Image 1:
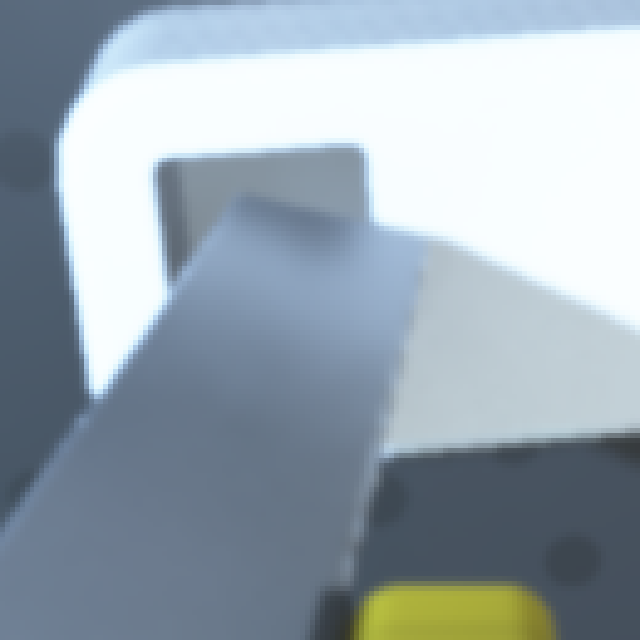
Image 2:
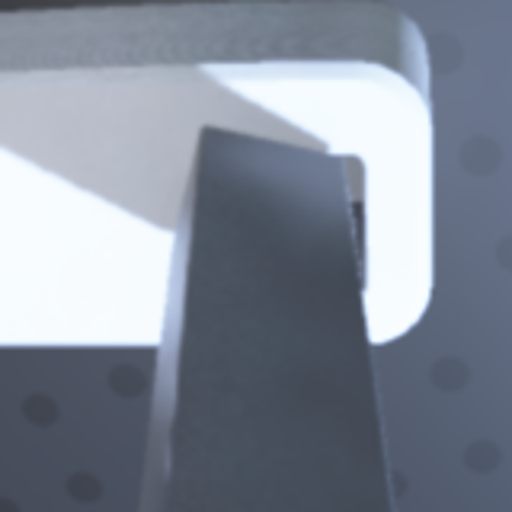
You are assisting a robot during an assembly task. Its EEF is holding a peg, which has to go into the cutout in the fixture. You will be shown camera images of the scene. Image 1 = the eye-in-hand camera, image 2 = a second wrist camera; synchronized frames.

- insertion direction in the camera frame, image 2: [0.11, -0.49, 0.86]
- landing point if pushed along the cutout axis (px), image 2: (259, 195)
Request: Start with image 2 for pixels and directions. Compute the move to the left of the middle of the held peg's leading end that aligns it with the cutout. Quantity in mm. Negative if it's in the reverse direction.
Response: -3.5
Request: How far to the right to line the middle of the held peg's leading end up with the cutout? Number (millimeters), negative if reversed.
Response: 3.5
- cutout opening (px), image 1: (271, 255)
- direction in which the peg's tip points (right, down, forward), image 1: [-0.02, -0.33, 0.94]
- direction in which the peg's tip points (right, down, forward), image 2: [0.00, -0.54, 0.84]
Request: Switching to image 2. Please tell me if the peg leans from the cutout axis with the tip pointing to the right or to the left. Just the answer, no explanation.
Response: left
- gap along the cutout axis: 2.7 mm
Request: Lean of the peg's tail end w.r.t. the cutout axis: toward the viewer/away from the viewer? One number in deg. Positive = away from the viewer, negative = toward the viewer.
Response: 1.2
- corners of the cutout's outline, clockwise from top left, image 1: (149, 158), (368, 141), (388, 348), (177, 366)
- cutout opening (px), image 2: (287, 227)
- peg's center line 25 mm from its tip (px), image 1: (272, 409)
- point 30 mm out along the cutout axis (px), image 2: (255, 376)
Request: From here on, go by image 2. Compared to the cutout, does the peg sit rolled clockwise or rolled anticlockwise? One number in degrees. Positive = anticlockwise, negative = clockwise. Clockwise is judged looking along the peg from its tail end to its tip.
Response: -17.1
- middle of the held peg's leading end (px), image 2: (256, 206)
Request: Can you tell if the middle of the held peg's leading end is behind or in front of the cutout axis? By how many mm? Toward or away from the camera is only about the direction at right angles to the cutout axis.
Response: in front, 2.6 mm
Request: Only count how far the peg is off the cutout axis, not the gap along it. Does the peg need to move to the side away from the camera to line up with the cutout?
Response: Yes
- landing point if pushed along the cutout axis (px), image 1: (314, 298)
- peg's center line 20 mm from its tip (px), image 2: (256, 307)
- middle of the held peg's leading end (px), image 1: (314, 308)
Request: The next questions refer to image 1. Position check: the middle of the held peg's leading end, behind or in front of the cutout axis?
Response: behind
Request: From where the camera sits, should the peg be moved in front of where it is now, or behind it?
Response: in front
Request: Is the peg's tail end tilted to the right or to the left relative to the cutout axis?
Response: left
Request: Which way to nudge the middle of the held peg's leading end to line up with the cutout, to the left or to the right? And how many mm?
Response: left, 3.0 mm
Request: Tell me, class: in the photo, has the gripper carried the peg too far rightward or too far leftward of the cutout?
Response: It has carried it too far rightward.
